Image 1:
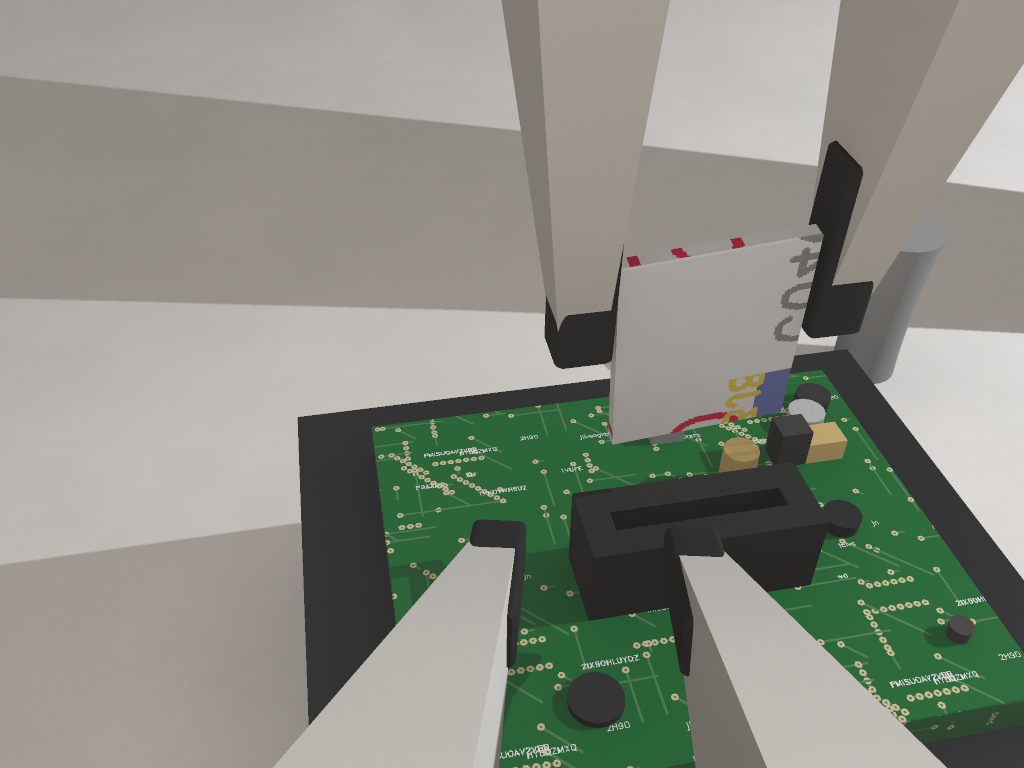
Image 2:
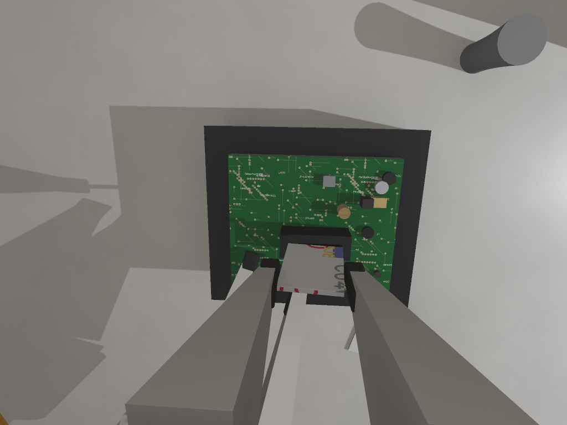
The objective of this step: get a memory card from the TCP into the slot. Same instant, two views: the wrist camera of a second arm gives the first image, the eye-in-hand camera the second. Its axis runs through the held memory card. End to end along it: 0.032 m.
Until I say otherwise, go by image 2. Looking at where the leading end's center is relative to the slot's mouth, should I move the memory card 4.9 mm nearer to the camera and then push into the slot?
Not yet. That move goes the wrong way. Tilt the memory card's tail end 6° to the right and 8° nearer to the camera, pivoting on its leading end. Move the memory card 4.9 mm further from the camera. Then guide it straight in.
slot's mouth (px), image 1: [699, 507]
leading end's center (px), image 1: [694, 423]
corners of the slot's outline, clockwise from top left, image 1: [609, 511], [778, 486], [787, 504], [616, 529]
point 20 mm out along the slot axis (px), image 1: [718, 400]
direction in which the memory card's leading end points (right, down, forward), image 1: [0.05, 0.66, 0.75]
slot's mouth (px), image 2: [315, 247]
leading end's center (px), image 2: [315, 247]
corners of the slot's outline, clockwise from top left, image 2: [288, 243], [342, 245], [341, 252], [288, 249]
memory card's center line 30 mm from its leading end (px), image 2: [310, 288]
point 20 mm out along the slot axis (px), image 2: [316, 264]
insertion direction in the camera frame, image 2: [0.06, -0.26, 0.96]
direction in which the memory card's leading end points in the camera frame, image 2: [0.15, -0.40, 0.91]
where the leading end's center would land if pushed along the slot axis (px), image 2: [314, 238]
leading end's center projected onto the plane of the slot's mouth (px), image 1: [684, 484]
